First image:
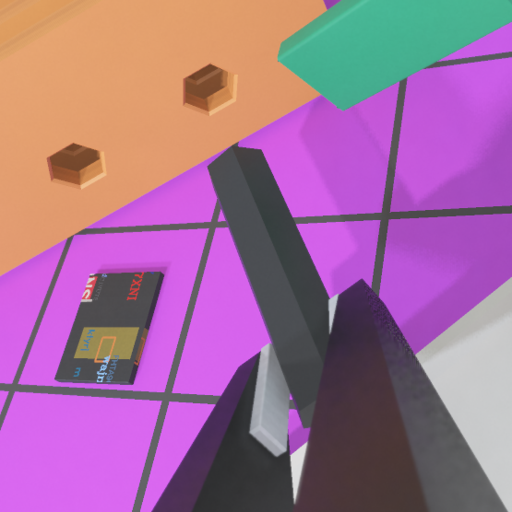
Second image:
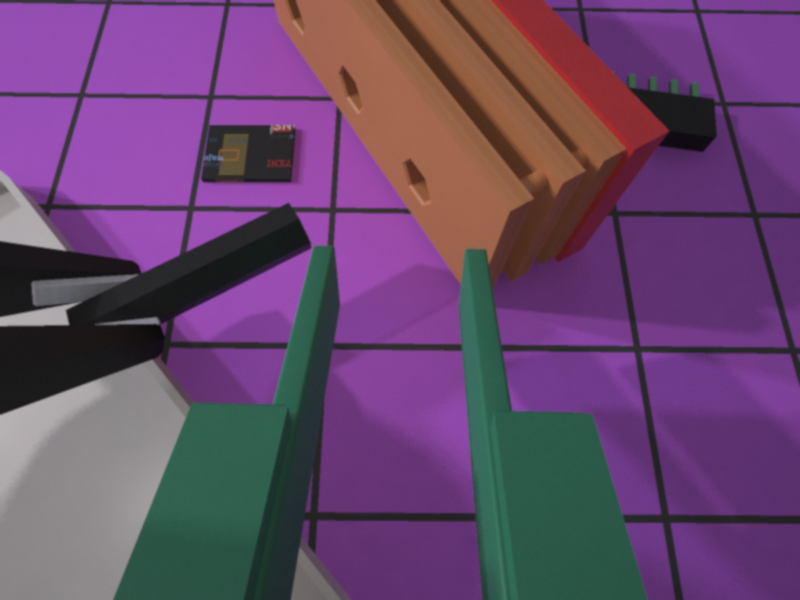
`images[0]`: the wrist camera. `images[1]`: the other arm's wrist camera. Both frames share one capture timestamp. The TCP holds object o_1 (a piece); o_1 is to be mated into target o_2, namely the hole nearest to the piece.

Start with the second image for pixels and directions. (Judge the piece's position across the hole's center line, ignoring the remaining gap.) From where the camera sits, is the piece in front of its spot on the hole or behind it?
in front
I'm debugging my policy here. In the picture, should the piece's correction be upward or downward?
Downward
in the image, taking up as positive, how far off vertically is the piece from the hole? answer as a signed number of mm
+4 mm
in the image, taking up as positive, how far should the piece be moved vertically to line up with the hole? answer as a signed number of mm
-4 mm
